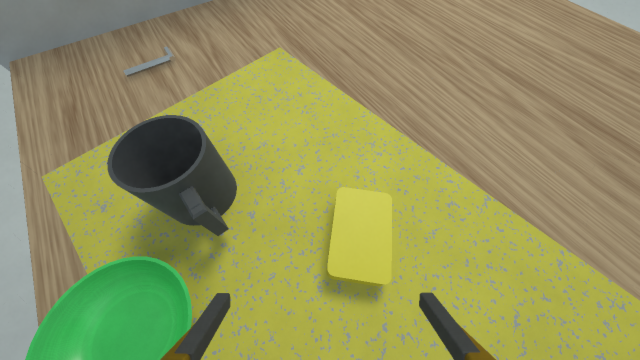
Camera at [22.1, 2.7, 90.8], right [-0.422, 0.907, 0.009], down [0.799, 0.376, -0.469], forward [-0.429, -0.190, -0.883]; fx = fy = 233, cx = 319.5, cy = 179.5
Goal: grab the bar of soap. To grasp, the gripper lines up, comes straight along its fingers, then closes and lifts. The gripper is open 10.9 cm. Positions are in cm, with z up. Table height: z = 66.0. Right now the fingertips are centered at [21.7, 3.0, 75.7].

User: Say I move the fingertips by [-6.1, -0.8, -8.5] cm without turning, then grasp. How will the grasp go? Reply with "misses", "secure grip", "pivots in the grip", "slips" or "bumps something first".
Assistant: secure grip
